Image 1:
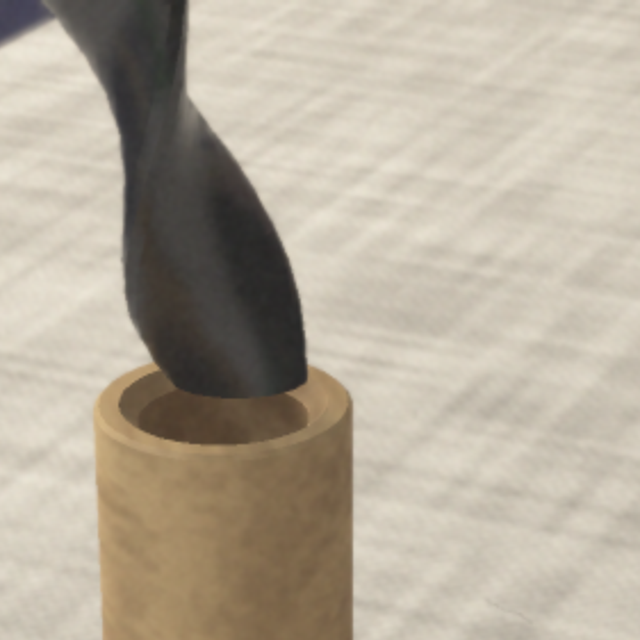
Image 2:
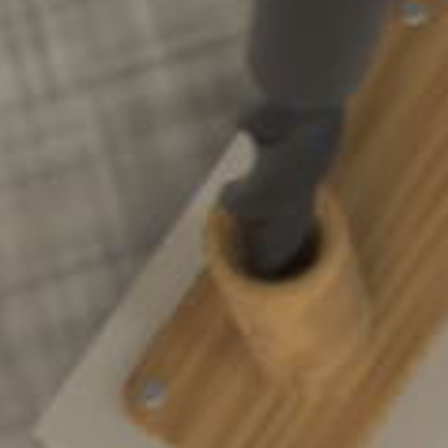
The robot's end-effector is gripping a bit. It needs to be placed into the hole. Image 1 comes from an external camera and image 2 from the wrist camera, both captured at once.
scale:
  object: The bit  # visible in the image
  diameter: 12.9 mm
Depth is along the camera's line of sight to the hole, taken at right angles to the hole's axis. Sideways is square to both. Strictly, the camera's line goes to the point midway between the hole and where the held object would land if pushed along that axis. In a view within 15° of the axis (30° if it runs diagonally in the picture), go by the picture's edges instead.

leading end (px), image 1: (238, 377)
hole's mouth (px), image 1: (223, 401)
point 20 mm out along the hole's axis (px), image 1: (217, 153)
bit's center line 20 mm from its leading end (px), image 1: (163, 146)
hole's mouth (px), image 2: (273, 232)
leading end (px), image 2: (259, 229)
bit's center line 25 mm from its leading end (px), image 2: (273, 175)
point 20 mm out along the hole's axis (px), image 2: (249, 170)
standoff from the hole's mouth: 1.3 mm
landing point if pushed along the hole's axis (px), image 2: (260, 233)
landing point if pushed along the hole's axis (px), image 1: (238, 394)
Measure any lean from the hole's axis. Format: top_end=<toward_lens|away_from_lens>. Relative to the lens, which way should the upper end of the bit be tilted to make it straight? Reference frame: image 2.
top_end=away_from_lens
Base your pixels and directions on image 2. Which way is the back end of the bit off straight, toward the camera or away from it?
Toward the camera, by 12°.
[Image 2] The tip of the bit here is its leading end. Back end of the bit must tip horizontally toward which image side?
Left
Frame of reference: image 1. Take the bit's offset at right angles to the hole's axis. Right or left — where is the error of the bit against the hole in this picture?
Right
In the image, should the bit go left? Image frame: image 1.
Yes
